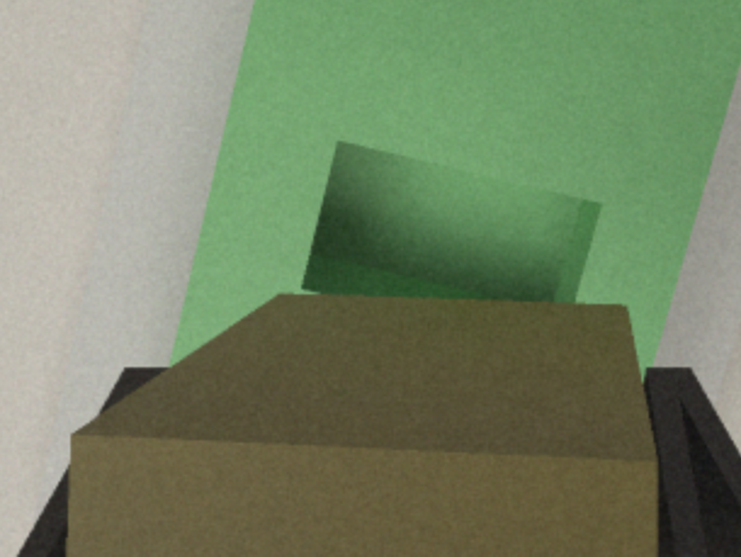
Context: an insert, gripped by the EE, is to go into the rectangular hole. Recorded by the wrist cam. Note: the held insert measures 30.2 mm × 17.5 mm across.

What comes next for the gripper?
Tilt the insert's back end 6° to the right and 14° away from the viewer, pivoting on its tip. Twist it 14° clockwise, as seen from its back end. Shift the insert 1.2 mm to the right. Then guide it straight in.
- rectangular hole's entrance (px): (450, 246)
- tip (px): (449, 402)
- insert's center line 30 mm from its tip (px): (406, 502)
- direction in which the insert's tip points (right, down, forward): [0.12, 0.08, 0.99]
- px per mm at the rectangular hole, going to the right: 8.8
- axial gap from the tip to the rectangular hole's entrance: 39.5 mm
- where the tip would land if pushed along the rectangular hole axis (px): (439, 243)
